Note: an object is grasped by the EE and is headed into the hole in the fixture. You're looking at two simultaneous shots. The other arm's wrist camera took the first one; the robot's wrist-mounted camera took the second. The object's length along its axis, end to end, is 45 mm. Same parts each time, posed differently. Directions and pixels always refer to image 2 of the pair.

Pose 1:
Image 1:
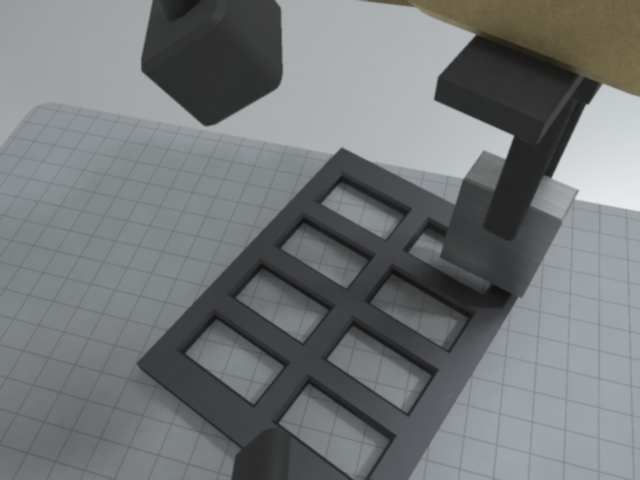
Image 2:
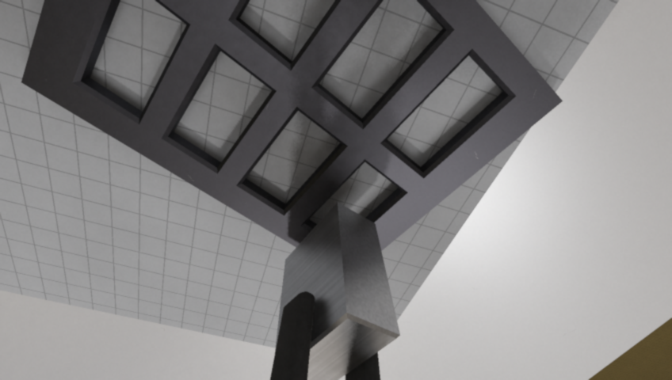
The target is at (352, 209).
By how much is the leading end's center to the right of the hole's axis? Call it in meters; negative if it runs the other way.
-0.0088
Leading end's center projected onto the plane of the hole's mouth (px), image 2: (329, 230)

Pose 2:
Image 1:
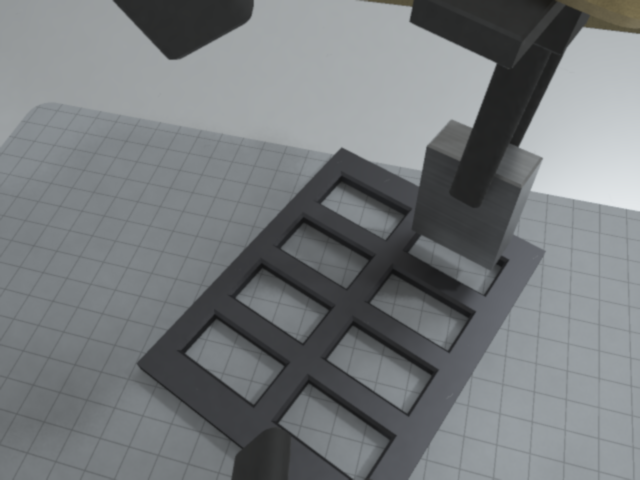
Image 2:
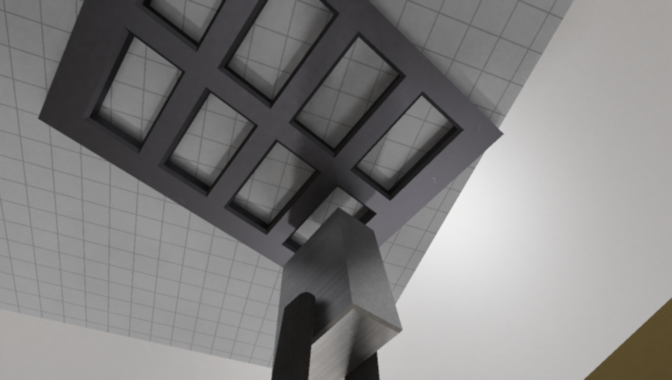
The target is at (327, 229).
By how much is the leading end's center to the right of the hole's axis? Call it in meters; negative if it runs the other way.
+0.0002
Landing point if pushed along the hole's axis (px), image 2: (328, 228)

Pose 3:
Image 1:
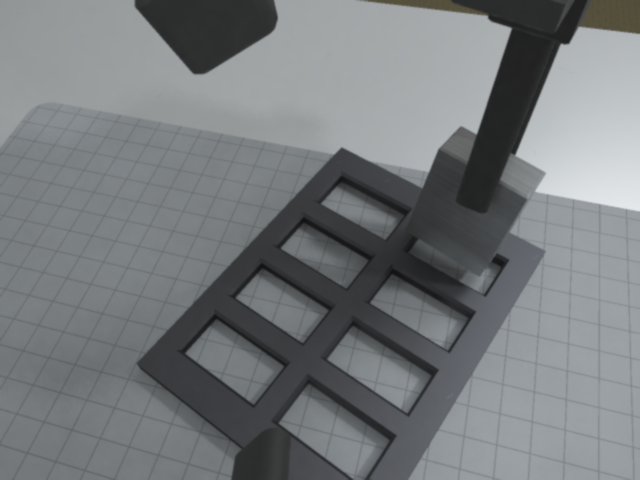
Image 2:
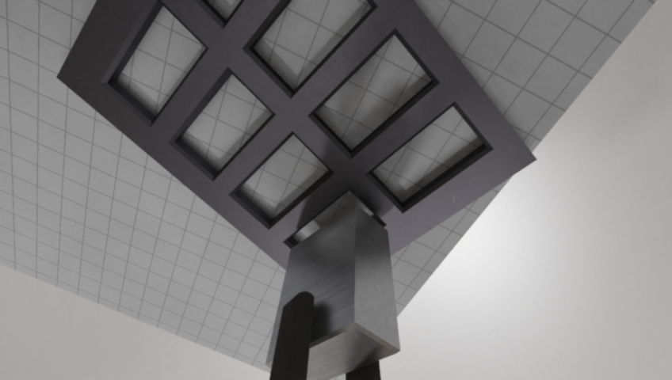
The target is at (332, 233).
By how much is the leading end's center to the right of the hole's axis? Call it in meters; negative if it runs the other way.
+0.0022
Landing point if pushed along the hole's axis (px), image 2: (339, 229)

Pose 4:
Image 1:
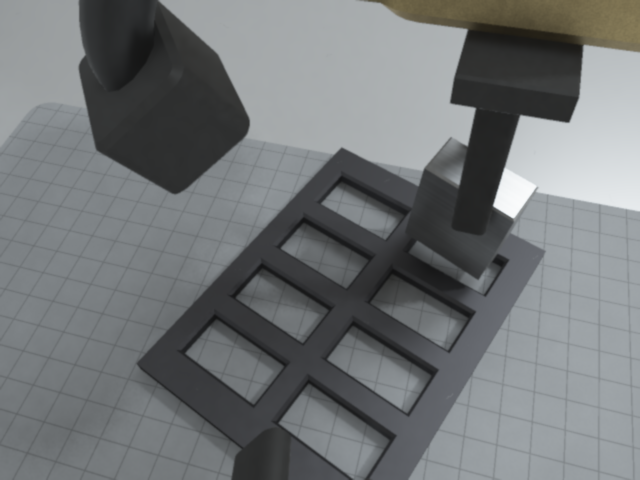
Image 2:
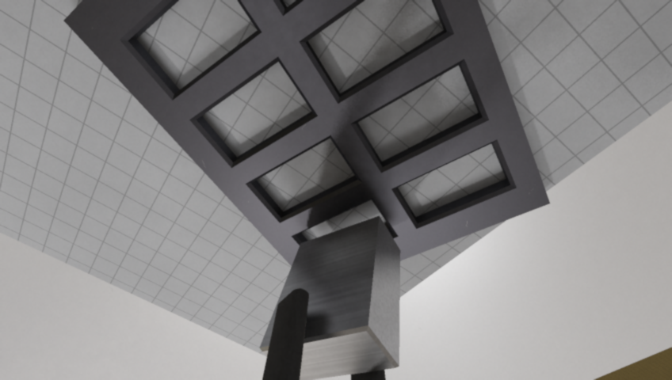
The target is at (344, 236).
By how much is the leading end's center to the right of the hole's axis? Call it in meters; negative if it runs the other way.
+0.0023
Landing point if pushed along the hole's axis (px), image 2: (350, 233)

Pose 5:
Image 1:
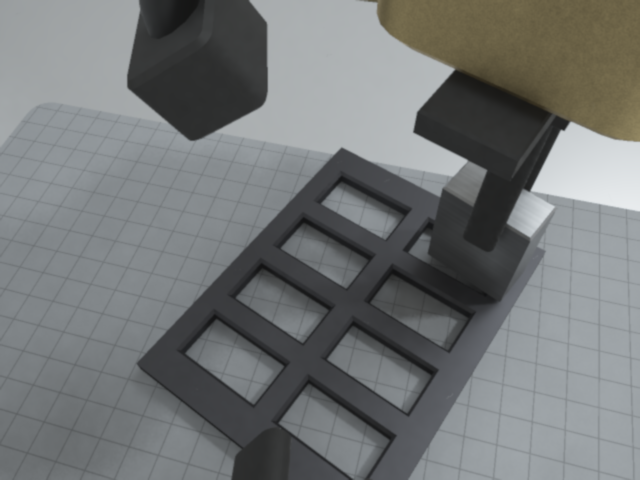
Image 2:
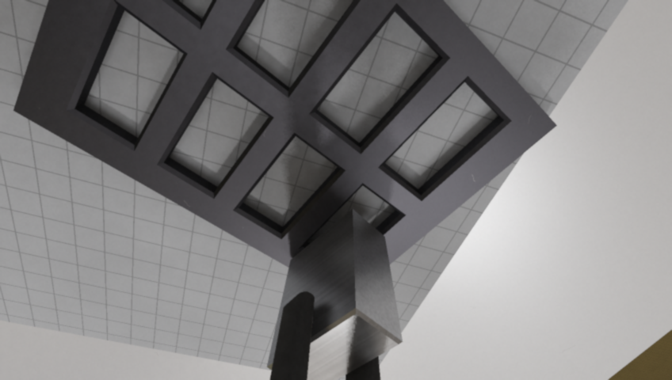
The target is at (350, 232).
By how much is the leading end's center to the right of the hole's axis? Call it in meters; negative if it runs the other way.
-0.0055
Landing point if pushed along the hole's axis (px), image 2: (336, 246)

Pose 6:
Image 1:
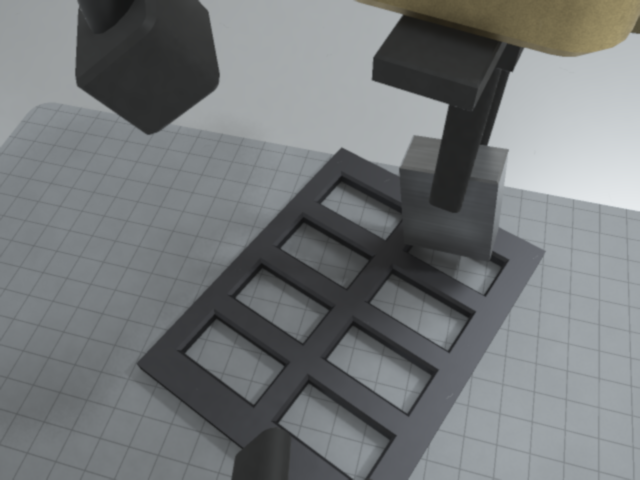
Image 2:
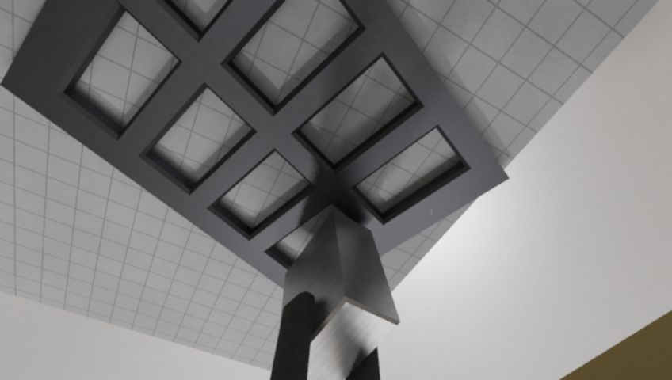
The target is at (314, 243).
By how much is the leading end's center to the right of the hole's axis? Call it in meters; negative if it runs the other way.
+0.0053
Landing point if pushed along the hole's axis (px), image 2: (327, 242)
